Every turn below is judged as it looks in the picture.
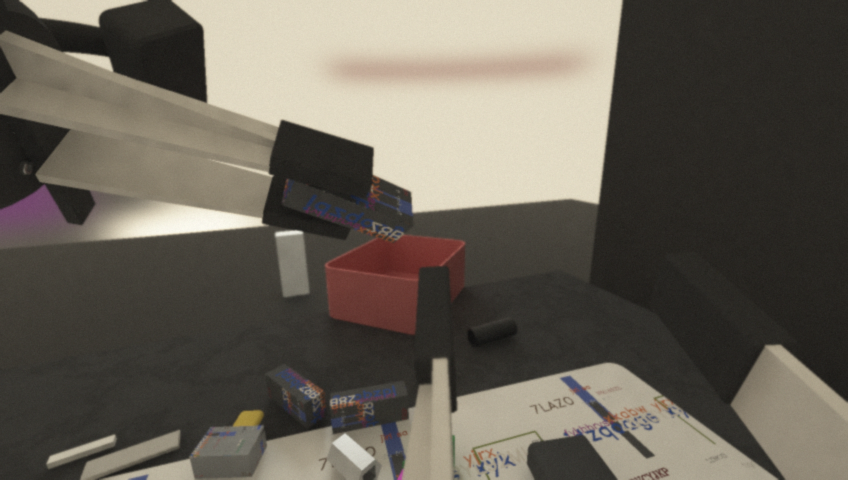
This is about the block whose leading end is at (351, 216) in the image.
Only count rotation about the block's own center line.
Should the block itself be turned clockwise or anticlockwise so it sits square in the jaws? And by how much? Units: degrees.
13° anticlockwise
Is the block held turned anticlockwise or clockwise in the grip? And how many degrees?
13° clockwise
